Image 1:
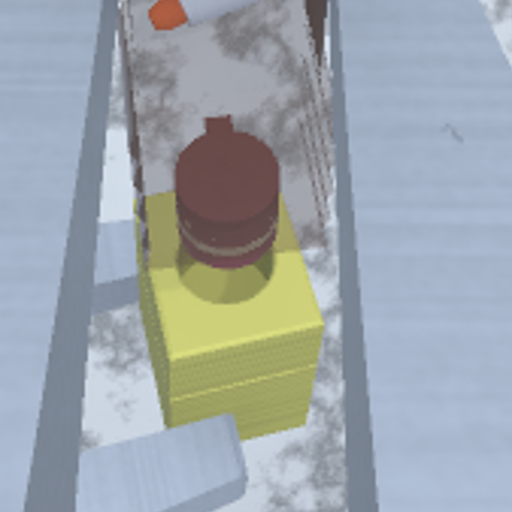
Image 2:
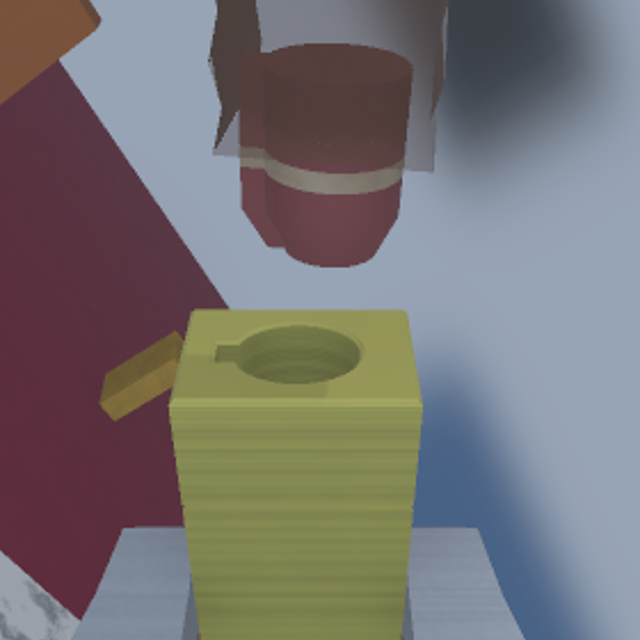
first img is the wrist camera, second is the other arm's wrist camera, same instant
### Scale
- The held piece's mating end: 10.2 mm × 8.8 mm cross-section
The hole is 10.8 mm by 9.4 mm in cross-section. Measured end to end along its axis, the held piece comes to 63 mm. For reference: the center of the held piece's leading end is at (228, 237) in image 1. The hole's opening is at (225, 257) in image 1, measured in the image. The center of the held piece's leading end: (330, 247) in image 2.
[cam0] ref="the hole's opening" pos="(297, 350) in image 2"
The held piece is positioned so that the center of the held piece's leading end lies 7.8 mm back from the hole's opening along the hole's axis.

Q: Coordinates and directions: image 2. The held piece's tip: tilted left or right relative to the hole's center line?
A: left

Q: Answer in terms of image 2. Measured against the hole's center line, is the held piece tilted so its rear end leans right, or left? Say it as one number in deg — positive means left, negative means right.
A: -2.0

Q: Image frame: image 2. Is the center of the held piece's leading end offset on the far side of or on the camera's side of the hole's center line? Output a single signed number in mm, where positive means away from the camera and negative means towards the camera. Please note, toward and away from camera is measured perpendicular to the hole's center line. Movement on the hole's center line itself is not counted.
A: -0.5

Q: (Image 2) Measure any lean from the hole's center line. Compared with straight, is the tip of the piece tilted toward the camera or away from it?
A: The tip is tilted 2.6° away from the camera.

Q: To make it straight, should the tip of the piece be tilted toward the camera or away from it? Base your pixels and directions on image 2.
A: The tip should be tilted 2.6° toward the camera.

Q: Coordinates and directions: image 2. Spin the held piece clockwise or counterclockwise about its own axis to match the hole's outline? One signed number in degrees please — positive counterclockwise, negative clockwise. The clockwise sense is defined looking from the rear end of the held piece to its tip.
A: 6.3

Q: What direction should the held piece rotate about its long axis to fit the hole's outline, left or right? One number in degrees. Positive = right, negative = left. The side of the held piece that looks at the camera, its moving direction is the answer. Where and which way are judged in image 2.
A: 6.3
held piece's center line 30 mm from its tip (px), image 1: (224, 31)
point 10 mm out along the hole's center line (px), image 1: (228, 200)
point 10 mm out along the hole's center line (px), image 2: (294, 209)
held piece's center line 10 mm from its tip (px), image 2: (337, 78)
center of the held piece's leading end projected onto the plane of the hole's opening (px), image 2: (329, 353)
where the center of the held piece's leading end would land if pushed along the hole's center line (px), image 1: (225, 279)

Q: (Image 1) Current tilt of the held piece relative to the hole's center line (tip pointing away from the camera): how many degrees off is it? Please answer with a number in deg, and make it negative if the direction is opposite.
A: 2.7

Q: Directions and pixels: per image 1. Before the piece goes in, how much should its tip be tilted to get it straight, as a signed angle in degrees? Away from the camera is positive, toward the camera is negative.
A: -2.7°
